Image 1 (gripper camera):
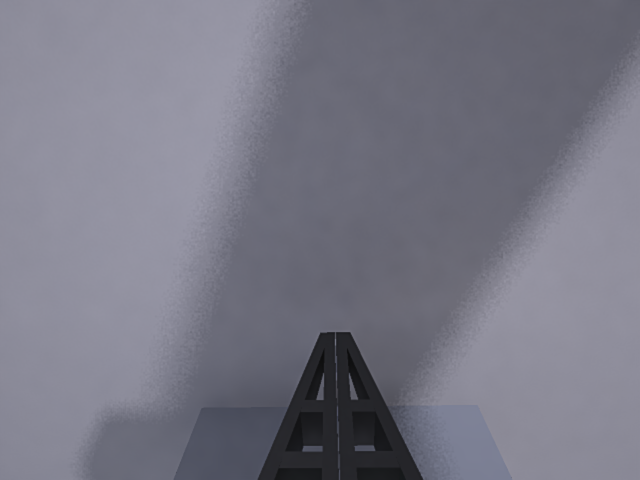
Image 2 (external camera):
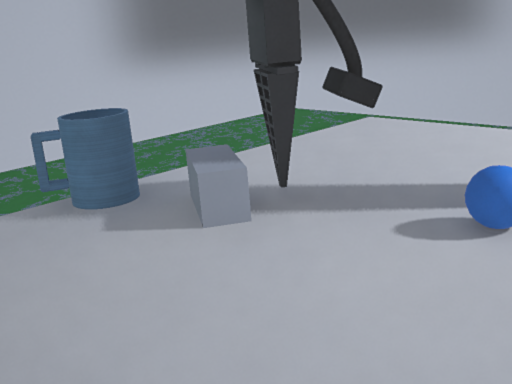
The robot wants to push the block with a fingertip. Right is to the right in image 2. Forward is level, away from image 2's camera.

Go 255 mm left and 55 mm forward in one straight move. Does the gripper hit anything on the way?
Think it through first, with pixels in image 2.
Path of the gripper's tip: (283, 186) to (42, 189)
Height above the table: 12 mm to 12 mm
After 40 mm, a finger hits the block at (234, 153).
Answer: Yes.
